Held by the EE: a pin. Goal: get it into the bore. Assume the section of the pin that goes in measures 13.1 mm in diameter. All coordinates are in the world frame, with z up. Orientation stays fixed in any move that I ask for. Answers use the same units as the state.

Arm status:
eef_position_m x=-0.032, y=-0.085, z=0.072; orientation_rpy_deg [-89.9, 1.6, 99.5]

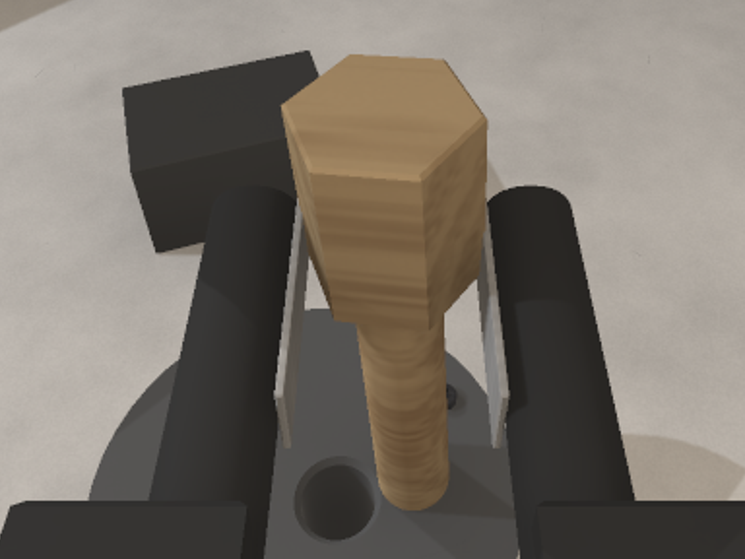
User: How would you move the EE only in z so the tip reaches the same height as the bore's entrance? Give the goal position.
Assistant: x=-0.032, y=-0.085, z=0.072
